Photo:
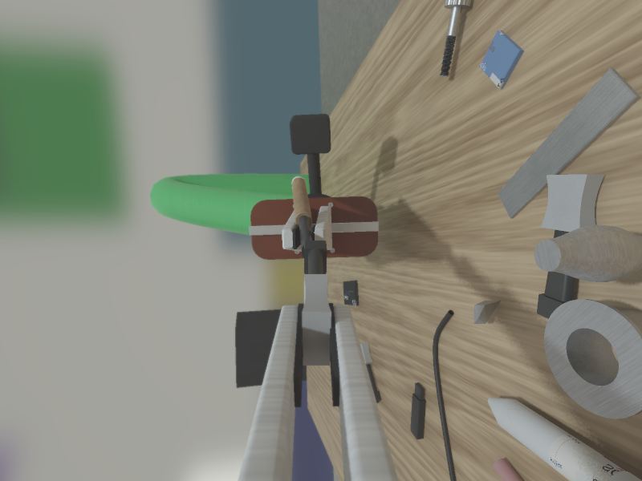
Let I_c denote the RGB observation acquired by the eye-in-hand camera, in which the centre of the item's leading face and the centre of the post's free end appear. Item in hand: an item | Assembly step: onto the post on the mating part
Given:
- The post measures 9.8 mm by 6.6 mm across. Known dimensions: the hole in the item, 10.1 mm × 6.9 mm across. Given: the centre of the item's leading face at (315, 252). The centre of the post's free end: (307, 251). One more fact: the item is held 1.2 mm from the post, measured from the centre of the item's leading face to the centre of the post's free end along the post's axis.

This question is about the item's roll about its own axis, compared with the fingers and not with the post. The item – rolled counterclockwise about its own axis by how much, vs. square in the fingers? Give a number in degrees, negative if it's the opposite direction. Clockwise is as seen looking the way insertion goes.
-1
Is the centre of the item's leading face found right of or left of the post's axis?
right
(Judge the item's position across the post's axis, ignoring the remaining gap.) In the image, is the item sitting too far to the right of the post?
Yes
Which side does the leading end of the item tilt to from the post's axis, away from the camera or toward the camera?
away
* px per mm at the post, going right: 1.8
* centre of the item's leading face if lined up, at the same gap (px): (307, 252)
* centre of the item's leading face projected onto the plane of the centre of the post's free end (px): (315, 251)
